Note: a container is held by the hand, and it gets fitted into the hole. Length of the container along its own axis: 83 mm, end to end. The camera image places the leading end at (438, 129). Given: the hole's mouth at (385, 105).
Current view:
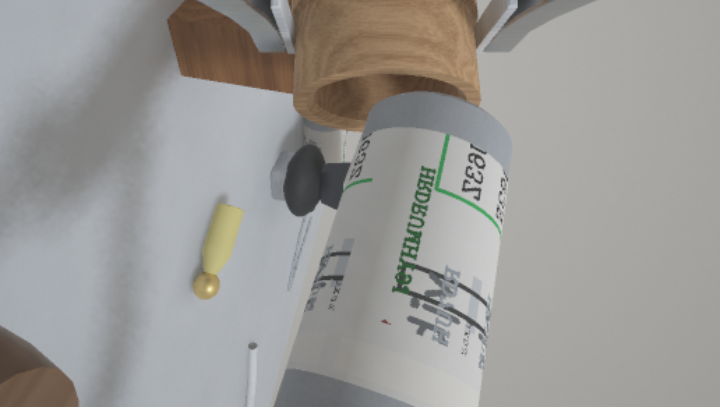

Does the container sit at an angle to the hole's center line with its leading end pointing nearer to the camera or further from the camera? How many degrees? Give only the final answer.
15° further

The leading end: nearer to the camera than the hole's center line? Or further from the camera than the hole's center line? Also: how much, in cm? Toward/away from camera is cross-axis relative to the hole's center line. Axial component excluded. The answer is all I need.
1.1 cm nearer

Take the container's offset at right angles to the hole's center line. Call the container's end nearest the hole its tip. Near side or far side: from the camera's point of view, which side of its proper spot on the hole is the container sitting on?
Near side

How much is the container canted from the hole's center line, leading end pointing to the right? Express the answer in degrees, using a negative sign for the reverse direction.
+15
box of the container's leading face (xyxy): [378, 91, 503, 162]
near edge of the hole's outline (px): (380, 77)
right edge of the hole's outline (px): (458, 102)
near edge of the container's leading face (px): (444, 93)
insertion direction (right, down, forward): [0.01, -0.92, 0.40]
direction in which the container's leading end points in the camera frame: [0.30, -0.77, 0.56]
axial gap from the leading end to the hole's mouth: 1.0 cm
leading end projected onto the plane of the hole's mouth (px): (436, 88)
